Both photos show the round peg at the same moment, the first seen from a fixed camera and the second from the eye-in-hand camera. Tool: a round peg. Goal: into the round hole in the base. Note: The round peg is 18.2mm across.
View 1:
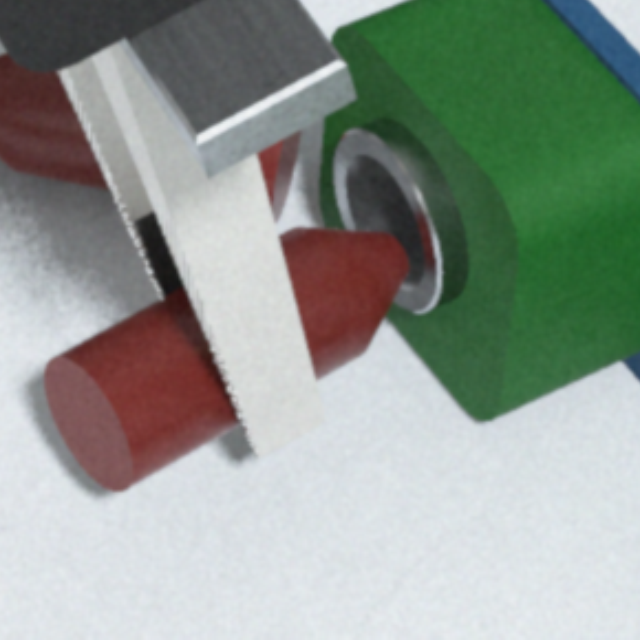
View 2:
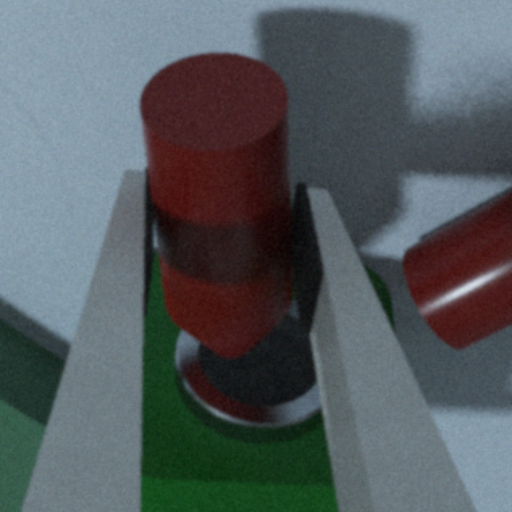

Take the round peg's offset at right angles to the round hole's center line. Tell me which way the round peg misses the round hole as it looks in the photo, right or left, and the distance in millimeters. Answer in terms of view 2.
Left, 4.4 millimeters

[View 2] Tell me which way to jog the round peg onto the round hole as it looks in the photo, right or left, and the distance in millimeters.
Right, 4.4 millimeters

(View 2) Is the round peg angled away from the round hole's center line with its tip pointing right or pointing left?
Right

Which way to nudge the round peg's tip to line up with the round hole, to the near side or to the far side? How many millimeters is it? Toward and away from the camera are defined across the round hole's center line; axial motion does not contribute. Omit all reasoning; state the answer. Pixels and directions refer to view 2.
Near side, 0.8 mm

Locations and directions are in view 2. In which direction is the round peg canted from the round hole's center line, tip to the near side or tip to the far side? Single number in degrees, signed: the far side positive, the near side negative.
1
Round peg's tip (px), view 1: (393, 254)
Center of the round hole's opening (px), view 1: (384, 222)
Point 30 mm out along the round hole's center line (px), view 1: (180, 309)
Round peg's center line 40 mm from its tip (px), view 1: (137, 397)
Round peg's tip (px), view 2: (232, 340)
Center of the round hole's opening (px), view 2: (260, 354)
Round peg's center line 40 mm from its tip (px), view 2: (216, 143)
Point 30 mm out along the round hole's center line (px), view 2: (278, 213)
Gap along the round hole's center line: 1.4 mm
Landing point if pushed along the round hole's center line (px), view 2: (231, 346)
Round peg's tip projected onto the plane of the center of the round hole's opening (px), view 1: (402, 250)
